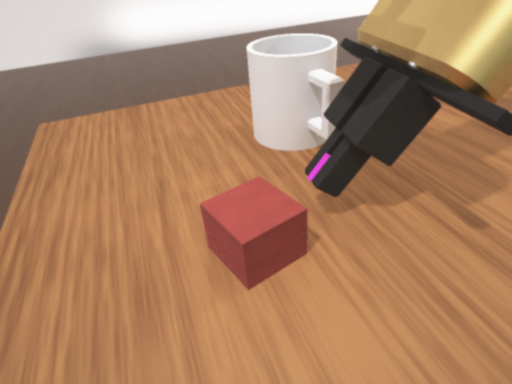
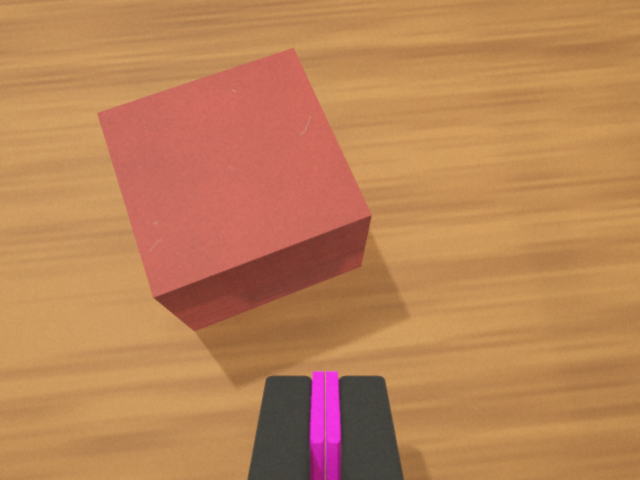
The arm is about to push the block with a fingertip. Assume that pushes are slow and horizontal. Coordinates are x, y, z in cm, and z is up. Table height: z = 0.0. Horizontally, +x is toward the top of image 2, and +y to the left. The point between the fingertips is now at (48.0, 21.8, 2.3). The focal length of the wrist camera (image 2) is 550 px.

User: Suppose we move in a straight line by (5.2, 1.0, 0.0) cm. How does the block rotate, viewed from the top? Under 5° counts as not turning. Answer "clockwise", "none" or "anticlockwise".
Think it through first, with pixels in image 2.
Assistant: The push goes from (325, 413) to (278, 153).
In image 2, it goes mostly up.
The center of mass is at (241, 196). Projected to the push's height, it's at (236, 182).
The push's line passes right of the center of mass.
Pushing up, right of the center of mass, turns it counterclockwise.
Answer: anticlockwise

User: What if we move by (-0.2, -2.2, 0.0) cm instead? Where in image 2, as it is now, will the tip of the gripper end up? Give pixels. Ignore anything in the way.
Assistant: (450, 426)
